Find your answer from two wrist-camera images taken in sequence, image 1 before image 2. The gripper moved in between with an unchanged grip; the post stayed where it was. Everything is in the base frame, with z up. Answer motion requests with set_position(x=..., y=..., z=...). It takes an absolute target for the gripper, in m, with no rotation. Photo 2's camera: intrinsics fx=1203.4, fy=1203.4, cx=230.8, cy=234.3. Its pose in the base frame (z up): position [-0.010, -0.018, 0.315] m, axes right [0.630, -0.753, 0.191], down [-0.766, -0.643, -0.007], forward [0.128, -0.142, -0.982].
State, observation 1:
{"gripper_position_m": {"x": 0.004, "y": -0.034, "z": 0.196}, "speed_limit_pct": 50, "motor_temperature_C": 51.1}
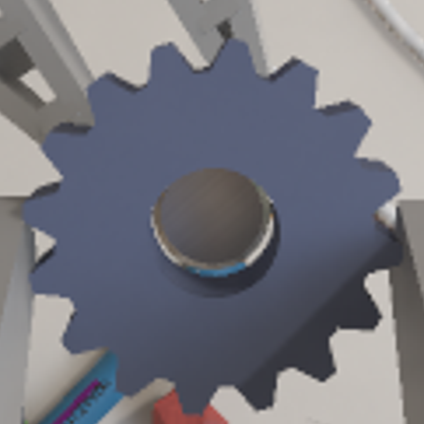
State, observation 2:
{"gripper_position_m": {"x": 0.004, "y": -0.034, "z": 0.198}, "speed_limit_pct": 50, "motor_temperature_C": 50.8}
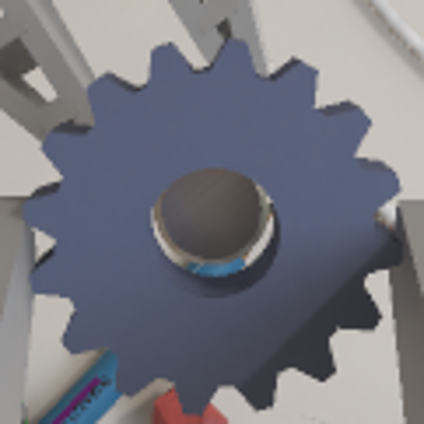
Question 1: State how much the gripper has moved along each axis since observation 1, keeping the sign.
{"x": 0.000, "y": 0.000, "z": 0.002}
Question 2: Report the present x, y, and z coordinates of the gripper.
{"x": 0.004, "y": -0.034, "z": 0.198}
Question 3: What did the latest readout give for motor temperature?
50.8 C
